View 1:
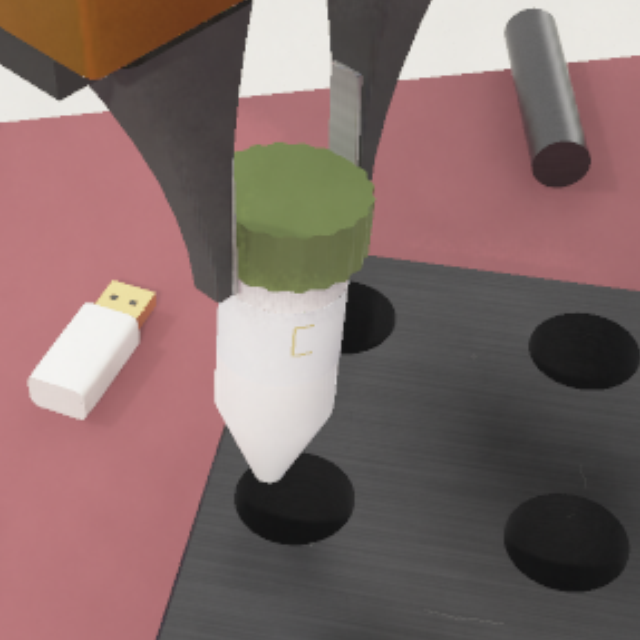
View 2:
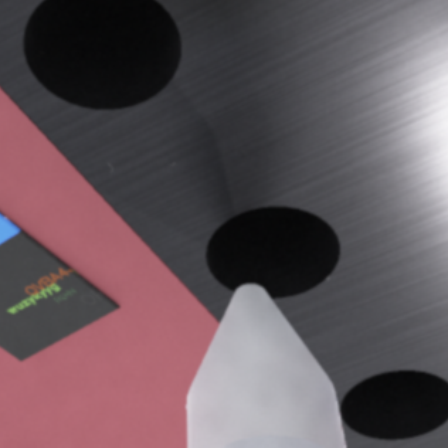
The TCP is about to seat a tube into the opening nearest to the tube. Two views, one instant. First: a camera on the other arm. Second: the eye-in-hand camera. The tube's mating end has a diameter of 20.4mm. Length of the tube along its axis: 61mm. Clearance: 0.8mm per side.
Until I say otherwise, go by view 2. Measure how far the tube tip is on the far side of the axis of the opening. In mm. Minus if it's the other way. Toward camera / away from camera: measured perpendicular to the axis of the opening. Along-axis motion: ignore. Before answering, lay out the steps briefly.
View 2: tip at (250, 296), opening at (272, 254)
View 1: tip at (268, 472), opening at (294, 497)
Let g be the gap along the axis, d the offset away from view 2's camera, and s the offset to the right in view 2
s ≈ -4.3 mm
In view 2 it looks 5.7 mm out along the axis: 0.77 g + 0.64 d + 0.01 s = 5.7
In view 1 it looks 4.4 mm out along the axis: 0.63 g - 0.62 d - 0.46 s = 4.4
Solving: g = 5.8 mm, d = 2.0 mm
Answer: +2.0

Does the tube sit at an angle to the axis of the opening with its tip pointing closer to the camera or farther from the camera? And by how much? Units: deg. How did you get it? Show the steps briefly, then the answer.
If it were straight, the tube would be seen about 53° from end-on
It's seen about 47° from end-on
Its back end leans 53 - 47 = 6° closer to the camera, so its tip points farther from the camera
Answer: Farther, 6°
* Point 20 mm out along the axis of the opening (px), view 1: (295, 423)
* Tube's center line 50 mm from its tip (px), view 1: (286, 247)
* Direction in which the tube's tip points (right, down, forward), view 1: [-0.05, 0.74, 0.67]
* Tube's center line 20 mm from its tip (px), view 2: (262, 415)
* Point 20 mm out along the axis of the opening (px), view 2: (288, 371)
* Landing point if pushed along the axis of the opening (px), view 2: (247, 265)
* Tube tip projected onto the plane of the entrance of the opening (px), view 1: (268, 493)

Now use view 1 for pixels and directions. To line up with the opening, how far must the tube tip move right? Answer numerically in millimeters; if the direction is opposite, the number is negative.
+4.7

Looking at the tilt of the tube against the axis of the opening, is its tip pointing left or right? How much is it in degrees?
Left, 4°
